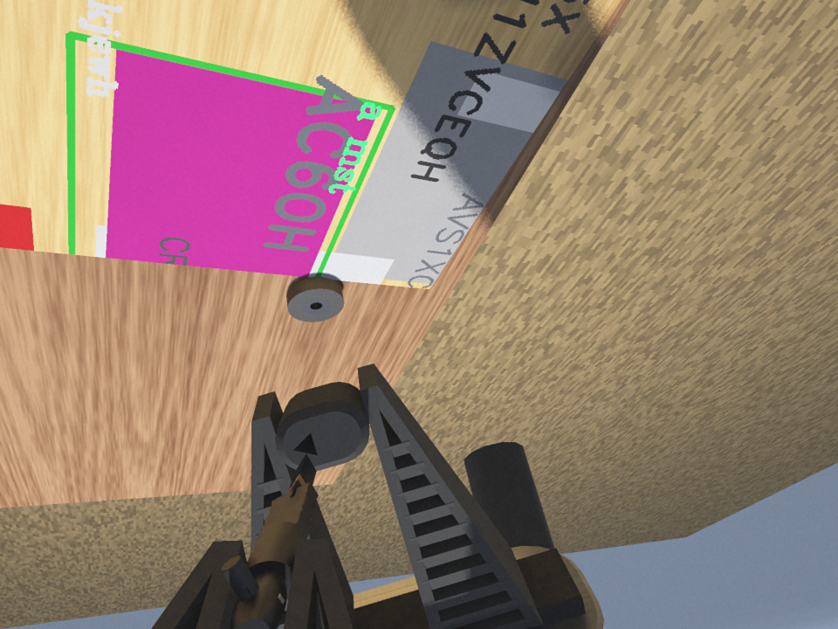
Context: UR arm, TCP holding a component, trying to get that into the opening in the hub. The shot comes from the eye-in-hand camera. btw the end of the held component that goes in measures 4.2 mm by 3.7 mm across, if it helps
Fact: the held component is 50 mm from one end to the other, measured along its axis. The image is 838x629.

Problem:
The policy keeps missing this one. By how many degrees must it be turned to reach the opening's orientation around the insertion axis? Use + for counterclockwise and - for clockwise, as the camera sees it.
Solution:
-13°
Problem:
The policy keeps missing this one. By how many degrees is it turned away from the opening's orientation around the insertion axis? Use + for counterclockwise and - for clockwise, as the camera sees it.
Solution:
13°
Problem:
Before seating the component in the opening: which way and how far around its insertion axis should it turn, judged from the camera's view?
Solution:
clockwise 13°
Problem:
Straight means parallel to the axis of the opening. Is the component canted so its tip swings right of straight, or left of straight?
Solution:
Right
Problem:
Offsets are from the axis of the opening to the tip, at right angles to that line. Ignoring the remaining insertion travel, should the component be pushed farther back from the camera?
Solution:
No.
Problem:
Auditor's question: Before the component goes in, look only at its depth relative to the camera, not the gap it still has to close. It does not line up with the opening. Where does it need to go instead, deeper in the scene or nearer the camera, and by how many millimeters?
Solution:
Nearer the camera, 1.6 mm
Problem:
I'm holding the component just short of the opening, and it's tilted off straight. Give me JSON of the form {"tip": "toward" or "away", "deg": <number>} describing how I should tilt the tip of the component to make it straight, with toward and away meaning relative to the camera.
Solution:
{"tip": "away", "deg": 2}
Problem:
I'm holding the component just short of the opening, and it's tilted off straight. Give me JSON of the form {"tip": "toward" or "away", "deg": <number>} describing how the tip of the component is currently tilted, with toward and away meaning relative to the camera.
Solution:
{"tip": "toward", "deg": 2}
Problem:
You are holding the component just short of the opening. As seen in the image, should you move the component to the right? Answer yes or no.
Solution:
No
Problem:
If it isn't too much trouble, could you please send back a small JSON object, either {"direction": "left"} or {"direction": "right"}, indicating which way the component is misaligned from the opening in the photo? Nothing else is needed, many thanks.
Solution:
{"direction": "right"}
